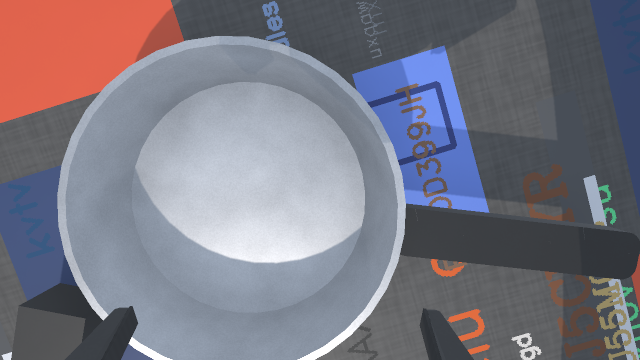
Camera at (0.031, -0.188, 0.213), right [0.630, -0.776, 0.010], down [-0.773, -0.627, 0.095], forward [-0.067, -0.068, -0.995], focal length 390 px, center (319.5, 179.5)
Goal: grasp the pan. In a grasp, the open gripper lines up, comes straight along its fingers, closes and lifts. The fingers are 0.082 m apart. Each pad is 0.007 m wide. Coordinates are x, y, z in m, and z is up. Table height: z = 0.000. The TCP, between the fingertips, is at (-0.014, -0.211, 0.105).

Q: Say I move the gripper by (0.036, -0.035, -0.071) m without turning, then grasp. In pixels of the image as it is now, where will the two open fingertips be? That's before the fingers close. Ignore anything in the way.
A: (312, 234) and (486, 236)

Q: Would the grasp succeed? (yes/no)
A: no

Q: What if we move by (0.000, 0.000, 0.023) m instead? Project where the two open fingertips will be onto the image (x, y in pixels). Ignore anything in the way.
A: (90, 357) and (447, 359)

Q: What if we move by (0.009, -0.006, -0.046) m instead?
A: (213, 255) and (416, 257)
